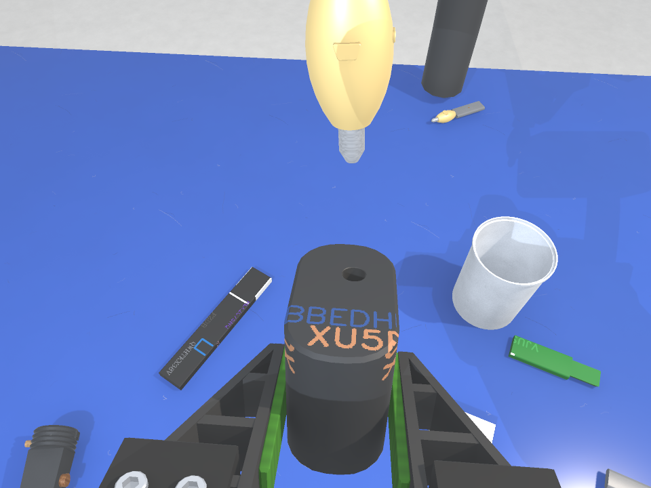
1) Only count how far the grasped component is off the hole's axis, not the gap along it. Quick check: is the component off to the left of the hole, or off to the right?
It's off to the left.
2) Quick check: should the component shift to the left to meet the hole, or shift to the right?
It should shift to the right.
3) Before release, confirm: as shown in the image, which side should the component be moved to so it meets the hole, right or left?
Right
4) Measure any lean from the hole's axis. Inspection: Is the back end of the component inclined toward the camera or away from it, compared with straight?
The back end is inclined 9.0° toward the camera.
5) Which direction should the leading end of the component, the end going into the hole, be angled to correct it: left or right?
left
